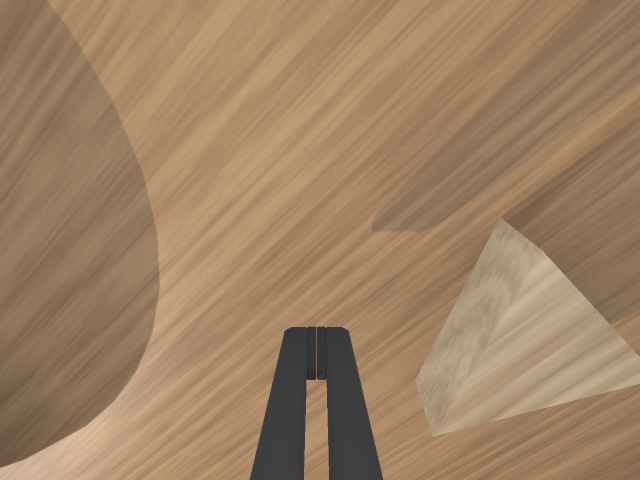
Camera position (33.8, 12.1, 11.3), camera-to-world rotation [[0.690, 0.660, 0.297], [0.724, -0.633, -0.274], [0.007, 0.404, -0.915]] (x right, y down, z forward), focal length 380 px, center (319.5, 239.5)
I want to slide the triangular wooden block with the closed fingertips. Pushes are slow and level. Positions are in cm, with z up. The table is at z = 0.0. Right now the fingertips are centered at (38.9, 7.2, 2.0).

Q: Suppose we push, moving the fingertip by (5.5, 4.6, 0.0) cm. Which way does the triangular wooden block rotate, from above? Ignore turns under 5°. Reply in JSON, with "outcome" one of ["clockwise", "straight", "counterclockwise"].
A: {"outcome": "straight"}
